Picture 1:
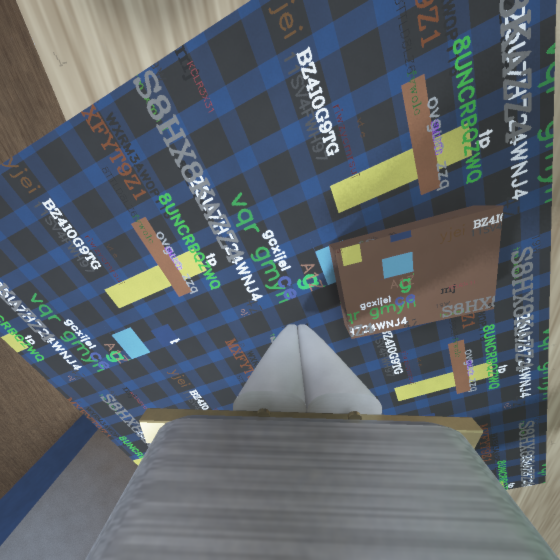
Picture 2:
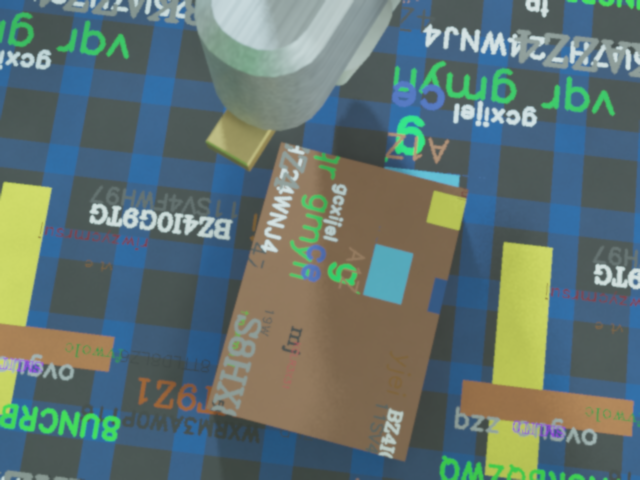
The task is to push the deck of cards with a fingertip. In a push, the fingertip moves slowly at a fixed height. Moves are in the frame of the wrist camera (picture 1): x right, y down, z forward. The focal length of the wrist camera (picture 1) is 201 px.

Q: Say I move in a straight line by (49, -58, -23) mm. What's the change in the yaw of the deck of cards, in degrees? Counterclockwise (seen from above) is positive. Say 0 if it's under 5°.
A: -32

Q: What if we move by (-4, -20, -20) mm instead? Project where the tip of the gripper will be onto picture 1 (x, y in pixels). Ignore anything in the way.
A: (292, 305)

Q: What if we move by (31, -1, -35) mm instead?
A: (357, 341)

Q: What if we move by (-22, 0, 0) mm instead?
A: (266, 328)
